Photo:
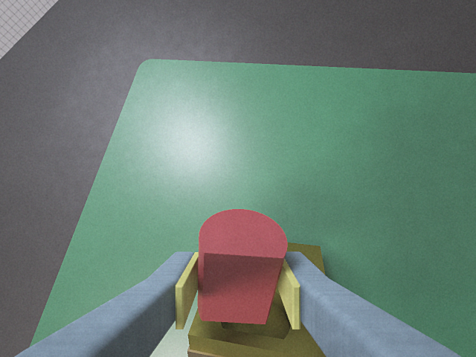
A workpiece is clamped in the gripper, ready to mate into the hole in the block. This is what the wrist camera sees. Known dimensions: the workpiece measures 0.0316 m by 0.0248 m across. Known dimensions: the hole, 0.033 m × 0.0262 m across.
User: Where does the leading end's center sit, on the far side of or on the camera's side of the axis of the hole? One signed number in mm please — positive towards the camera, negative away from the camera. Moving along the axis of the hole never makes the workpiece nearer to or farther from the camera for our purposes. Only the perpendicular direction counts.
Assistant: 4

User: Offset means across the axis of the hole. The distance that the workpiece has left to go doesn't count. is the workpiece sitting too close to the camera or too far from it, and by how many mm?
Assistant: too close to the camera, 4 mm

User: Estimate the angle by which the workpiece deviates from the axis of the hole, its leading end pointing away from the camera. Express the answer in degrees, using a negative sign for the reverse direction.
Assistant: 5

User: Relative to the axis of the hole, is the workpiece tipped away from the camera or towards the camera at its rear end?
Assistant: towards

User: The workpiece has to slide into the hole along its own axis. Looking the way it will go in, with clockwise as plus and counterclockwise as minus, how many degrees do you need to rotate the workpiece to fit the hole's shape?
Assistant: +11°

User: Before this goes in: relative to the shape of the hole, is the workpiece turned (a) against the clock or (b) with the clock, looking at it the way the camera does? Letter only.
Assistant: a

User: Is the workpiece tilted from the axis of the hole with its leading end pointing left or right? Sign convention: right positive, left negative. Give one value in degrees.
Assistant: -6

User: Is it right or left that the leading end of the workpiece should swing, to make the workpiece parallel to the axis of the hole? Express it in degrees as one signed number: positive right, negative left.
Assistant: 6

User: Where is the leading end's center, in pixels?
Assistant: (234, 301)

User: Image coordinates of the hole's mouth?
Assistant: (255, 313)

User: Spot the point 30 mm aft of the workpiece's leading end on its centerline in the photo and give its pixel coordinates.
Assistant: (240, 253)

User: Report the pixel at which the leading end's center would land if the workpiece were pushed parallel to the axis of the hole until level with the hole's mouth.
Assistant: (234, 319)

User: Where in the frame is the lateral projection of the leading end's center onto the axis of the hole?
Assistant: (256, 295)

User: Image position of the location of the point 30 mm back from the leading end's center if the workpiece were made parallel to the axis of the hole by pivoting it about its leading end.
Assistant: (233, 247)
